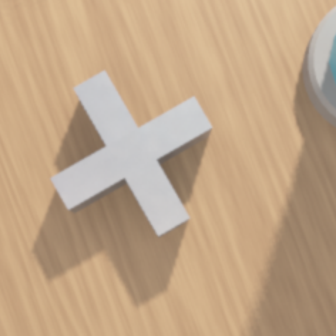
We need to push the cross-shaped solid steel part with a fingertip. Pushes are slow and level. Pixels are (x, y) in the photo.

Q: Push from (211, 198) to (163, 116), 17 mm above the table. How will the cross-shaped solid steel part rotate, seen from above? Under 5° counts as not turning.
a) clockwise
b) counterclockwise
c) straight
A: b
